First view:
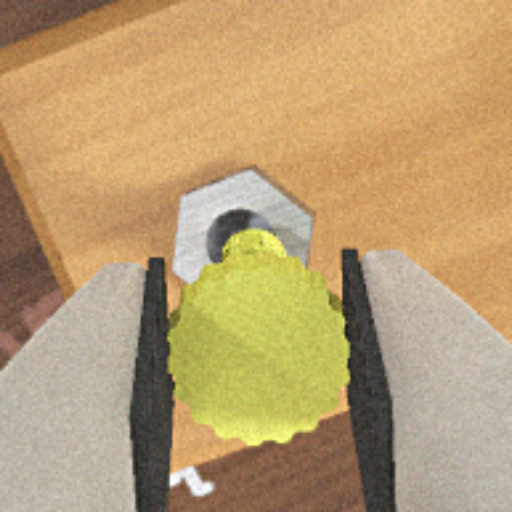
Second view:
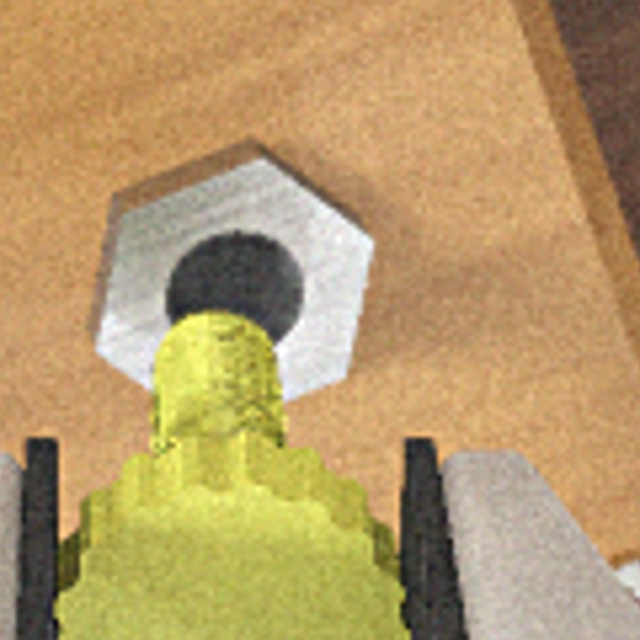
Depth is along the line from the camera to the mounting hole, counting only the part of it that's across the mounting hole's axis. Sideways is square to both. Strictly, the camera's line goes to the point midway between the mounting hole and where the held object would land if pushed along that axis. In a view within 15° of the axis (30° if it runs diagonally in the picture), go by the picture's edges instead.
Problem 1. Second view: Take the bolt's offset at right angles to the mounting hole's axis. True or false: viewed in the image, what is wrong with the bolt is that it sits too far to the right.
False
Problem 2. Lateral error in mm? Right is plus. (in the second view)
-2.2 mm
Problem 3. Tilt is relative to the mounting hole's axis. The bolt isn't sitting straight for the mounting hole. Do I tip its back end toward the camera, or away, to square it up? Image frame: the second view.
Away
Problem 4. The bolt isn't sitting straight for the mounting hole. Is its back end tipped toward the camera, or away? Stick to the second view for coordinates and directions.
Toward
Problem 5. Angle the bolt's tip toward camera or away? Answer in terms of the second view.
toward
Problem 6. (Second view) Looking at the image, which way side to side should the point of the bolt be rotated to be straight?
Left
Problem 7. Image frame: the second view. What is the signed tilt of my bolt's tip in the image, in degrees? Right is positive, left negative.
7°
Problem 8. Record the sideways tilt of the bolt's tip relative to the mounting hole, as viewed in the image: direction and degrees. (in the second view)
Right, 7°
